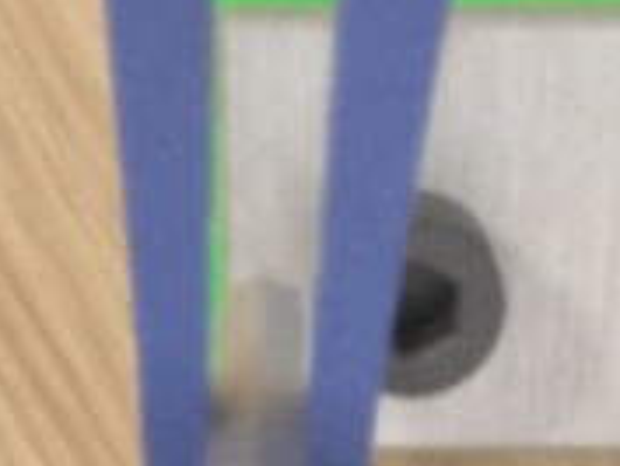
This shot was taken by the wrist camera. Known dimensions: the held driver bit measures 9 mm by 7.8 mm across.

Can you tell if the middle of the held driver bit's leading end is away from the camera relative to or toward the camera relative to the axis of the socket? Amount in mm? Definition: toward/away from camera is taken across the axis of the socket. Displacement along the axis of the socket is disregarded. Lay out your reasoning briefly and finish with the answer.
Tip at [261, 314], socket at [414, 312]
Gap along the axis ≈ 4.4 mm
Pushed straight in, it lands at [262, 300]
Its miss has a component of 26.2 px toward the camera
Scale that way ≈ 10.03 px/mm
Offset = 26.2 / 10.03 = 2.6 mm
Answer: 2.6 mm toward
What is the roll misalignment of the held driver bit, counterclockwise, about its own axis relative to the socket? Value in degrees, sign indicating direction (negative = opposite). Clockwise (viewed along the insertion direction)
-3
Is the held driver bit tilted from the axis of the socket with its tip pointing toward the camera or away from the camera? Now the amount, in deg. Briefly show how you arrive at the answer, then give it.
If it were straight, the held driver bit would be seen about 18° from end-on
It's seen about 18° from end-on
Its tail end leans 18 - 18 = 0°
Answer: 0 degrees
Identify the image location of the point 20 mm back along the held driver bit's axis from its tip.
[259, 387]
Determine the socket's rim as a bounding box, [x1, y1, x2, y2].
[371, 267, 457, 356]
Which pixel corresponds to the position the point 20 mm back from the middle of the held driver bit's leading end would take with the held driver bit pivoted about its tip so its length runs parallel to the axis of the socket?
[259, 387]
